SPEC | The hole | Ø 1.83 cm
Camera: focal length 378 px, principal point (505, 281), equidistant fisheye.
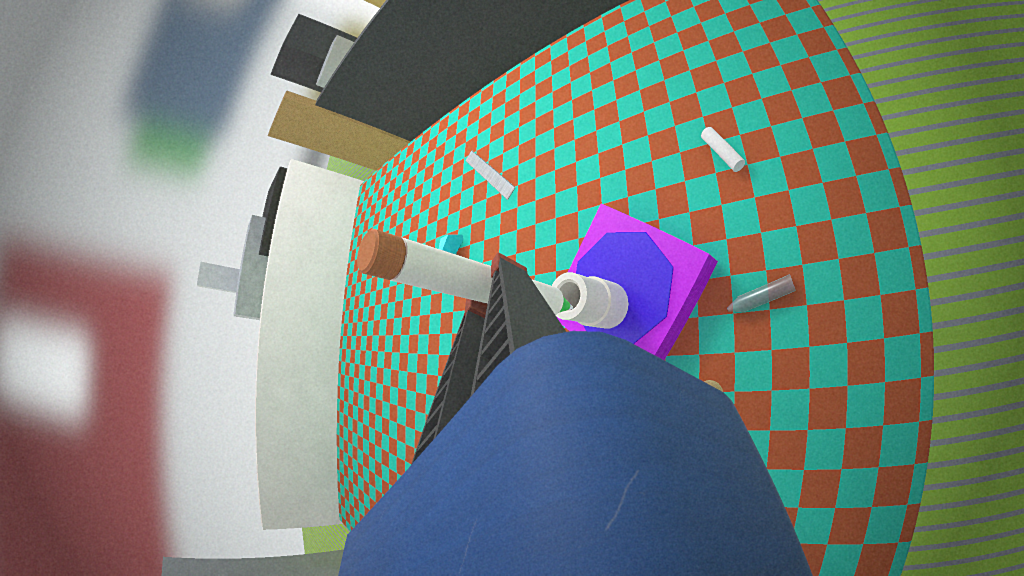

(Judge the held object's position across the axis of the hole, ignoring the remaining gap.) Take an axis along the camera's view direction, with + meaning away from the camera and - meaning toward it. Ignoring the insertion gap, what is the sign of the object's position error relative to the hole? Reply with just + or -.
-

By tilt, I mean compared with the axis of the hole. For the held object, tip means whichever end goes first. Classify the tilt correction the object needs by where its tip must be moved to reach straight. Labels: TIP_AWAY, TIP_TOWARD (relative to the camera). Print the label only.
TIP_TOWARD

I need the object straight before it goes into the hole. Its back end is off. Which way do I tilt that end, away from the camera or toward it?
Away from the camera.

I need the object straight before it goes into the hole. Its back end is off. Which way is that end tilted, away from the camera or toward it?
Toward the camera.

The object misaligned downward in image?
Yes

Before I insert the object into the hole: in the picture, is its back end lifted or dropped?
Lifted

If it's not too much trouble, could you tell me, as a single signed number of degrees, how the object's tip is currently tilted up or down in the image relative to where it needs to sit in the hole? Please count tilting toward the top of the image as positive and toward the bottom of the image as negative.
-2.5°
